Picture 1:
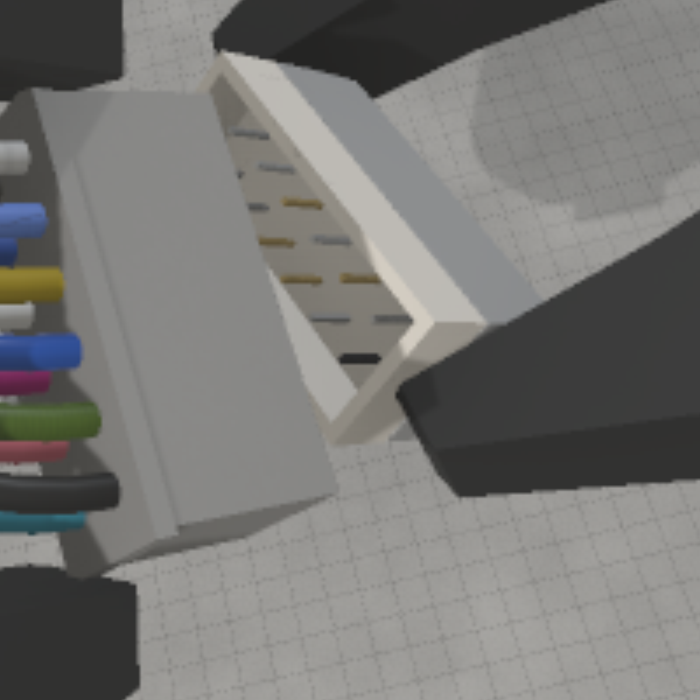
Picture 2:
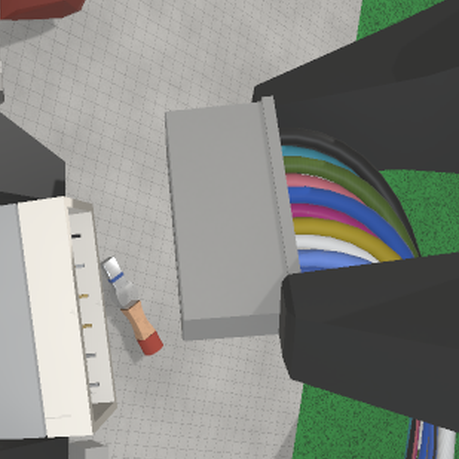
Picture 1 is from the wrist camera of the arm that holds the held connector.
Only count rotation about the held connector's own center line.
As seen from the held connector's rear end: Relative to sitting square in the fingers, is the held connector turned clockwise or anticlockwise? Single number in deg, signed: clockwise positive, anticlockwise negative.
-21

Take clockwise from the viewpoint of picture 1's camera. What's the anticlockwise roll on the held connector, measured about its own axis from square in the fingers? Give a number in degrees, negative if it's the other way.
21
